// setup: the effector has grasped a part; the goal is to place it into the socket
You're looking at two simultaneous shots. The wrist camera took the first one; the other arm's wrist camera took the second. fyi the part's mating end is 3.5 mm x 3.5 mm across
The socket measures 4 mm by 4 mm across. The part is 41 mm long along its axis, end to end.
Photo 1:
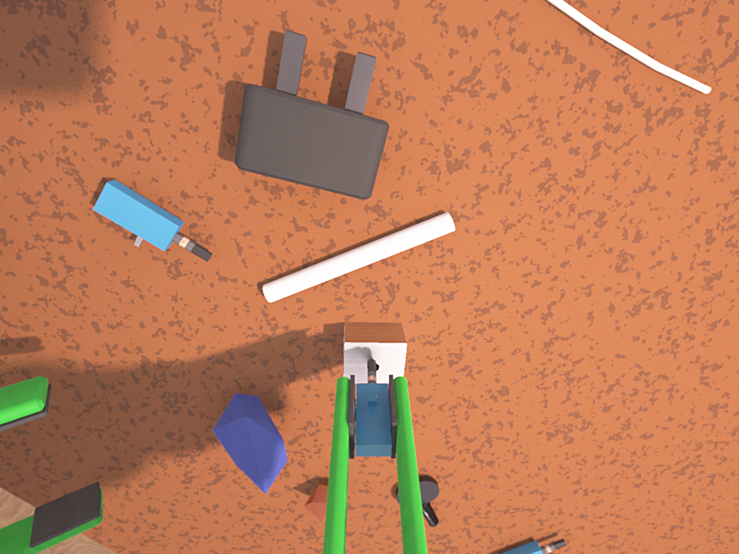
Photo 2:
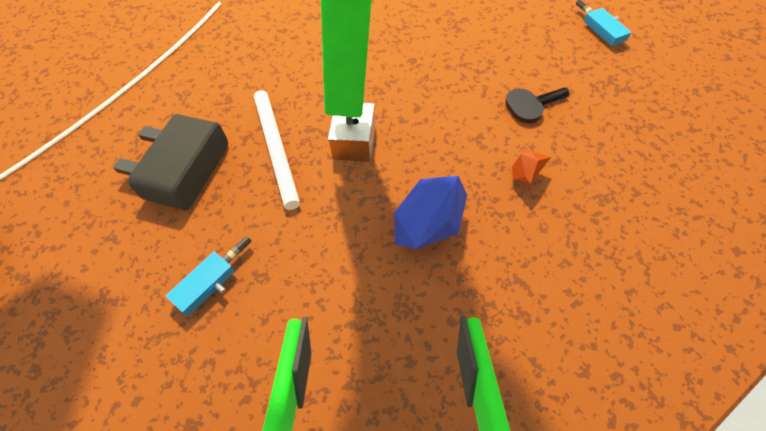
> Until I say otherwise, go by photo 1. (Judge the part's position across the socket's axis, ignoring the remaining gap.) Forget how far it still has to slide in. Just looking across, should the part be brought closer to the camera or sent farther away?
farther away
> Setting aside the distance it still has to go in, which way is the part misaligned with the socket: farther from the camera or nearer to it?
Nearer
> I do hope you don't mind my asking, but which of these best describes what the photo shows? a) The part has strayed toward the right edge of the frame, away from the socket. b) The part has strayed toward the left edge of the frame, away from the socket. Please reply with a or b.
b
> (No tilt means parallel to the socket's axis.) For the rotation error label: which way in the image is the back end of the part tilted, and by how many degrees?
Left, 3.8°
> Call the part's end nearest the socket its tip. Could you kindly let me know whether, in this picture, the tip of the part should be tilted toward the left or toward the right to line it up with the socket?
The tip should be tilted toward the left.
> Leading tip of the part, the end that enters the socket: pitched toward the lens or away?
Toward the lens
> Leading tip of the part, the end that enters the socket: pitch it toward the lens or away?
Away
